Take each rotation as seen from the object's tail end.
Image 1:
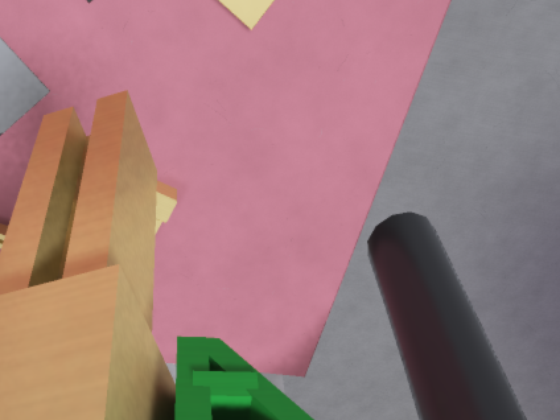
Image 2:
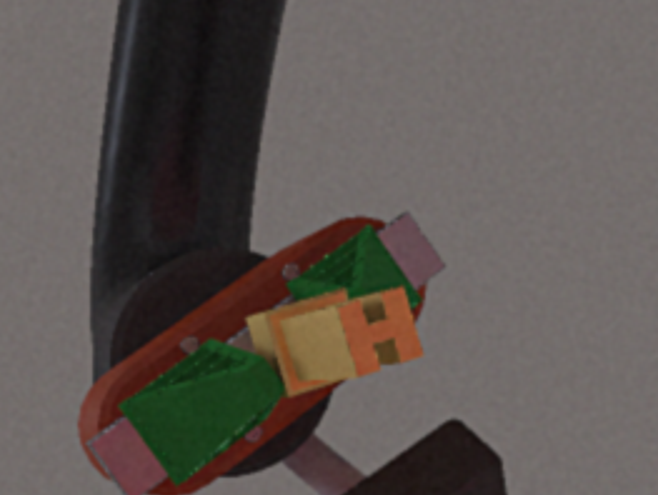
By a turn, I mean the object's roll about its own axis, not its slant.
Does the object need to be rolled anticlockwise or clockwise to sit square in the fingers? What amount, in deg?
clockwise, 19°

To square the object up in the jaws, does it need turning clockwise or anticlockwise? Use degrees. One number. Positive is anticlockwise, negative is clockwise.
-19
